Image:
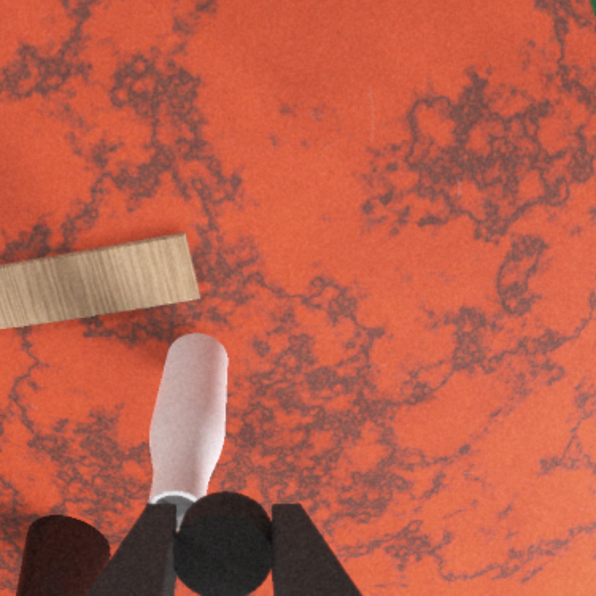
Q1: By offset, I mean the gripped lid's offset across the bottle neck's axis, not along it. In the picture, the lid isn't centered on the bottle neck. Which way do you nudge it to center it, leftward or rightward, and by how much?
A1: Leftward, 12.4 mm

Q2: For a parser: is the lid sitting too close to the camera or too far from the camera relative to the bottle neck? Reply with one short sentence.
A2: It is too close to the camera.

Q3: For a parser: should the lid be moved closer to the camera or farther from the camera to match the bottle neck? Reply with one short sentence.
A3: It should be moved farther from the camera.

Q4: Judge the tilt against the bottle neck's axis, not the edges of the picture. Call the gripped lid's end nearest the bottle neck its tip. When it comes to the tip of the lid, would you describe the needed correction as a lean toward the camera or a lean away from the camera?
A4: Toward

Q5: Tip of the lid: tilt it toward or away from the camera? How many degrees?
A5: Toward, 20°

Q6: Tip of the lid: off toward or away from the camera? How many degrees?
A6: Away, 20°

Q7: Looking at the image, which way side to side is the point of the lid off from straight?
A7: Right

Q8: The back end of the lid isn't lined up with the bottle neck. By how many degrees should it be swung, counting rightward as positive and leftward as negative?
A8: +4°
